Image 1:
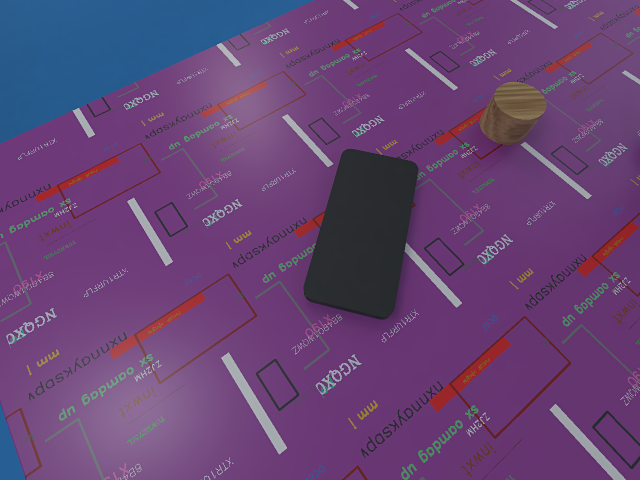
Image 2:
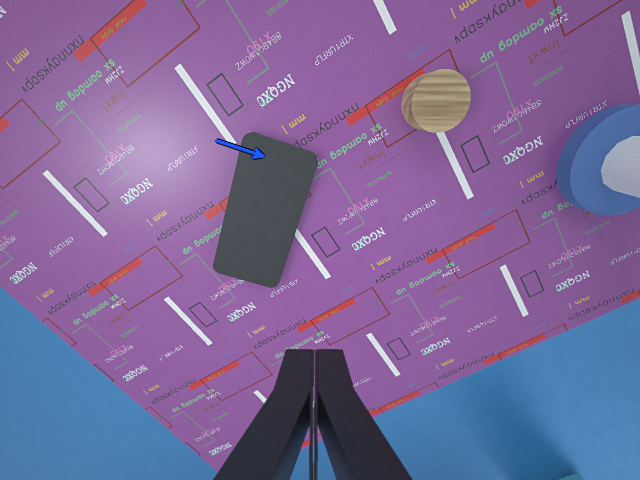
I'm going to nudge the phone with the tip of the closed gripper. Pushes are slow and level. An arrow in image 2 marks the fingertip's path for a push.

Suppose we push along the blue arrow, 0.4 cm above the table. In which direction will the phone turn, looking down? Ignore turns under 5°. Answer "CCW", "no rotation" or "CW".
CW

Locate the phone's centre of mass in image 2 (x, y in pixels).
(262, 216)
